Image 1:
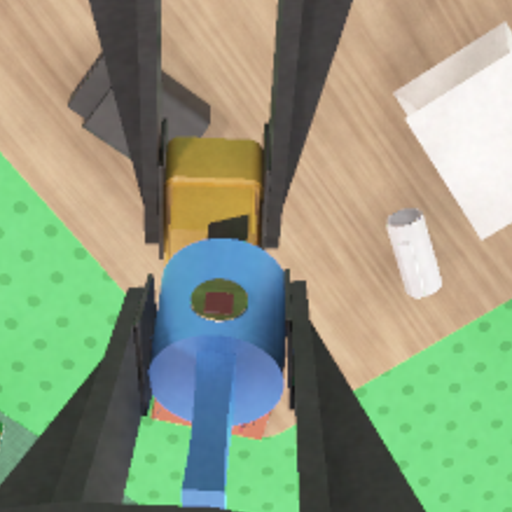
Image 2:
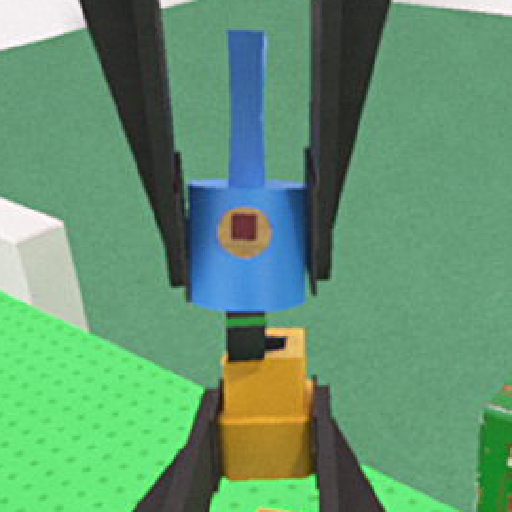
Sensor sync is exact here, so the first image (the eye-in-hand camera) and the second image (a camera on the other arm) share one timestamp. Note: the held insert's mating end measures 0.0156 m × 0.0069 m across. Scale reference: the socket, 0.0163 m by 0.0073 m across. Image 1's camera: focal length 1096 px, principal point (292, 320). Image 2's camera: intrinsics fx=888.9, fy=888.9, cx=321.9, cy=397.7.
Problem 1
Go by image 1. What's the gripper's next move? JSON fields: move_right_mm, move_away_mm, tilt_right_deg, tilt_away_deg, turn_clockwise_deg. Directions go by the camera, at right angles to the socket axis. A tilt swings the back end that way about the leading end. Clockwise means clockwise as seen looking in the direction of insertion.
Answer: {"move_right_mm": -3.0, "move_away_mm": 9.5, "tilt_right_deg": 3, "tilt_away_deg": 0, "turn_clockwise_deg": 1}
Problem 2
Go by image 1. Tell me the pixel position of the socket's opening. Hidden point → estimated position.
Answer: (211, 279)
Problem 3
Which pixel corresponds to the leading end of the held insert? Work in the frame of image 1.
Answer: (228, 243)
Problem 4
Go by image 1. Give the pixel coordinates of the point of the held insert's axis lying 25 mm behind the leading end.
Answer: (218, 352)
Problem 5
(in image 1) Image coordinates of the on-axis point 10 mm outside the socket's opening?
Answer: (210, 320)
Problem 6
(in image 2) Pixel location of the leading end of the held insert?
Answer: (247, 353)
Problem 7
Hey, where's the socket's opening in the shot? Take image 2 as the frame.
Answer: (265, 343)
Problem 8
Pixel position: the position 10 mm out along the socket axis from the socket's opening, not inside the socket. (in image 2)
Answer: (262, 293)
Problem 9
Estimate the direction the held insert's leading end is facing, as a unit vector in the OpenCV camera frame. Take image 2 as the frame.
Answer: [-0.03, 0.96, 0.29]
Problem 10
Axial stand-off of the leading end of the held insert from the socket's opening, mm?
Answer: 0.3 mm
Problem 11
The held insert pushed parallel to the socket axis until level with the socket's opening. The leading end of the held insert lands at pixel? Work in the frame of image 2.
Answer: (247, 355)
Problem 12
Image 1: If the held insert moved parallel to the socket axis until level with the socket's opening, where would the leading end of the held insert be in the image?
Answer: (228, 242)
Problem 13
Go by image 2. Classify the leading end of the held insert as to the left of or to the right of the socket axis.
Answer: left
